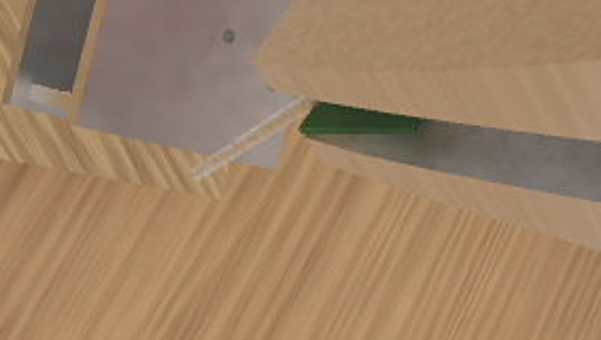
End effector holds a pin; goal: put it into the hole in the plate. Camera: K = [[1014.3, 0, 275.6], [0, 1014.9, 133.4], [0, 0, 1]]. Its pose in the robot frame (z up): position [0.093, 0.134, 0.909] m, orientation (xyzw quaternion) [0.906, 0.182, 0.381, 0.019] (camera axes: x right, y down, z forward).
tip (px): (189, 178)
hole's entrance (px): (229, 36)
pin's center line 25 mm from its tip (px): (238, 146)
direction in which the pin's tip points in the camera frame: [-0.37, 0.23, 0.90]
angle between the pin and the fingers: 25.3°
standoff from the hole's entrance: 1.1 cm
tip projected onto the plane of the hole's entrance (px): (150, 165)
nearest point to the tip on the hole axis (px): (269, 43)
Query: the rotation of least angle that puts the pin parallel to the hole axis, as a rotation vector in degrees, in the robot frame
[15, 28, 0]
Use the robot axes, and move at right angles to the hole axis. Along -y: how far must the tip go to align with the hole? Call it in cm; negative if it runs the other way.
-2.8
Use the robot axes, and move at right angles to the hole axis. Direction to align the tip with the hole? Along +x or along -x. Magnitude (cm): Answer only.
0.7 cm +x
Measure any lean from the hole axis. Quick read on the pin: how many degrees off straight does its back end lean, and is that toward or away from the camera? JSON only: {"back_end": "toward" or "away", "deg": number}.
{"back_end": "toward", "deg": 26.0}
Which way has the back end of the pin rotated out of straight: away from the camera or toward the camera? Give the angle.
Toward the camera, 26.0°
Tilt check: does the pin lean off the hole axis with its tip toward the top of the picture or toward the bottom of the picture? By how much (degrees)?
18.7° down
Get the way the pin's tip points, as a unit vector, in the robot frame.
[0.46, -0.25, -0.85]
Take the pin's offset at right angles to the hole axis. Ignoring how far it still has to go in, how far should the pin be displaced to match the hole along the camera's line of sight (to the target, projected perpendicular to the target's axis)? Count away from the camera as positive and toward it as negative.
+11 mm
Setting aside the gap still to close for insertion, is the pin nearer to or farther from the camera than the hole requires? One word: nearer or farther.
nearer
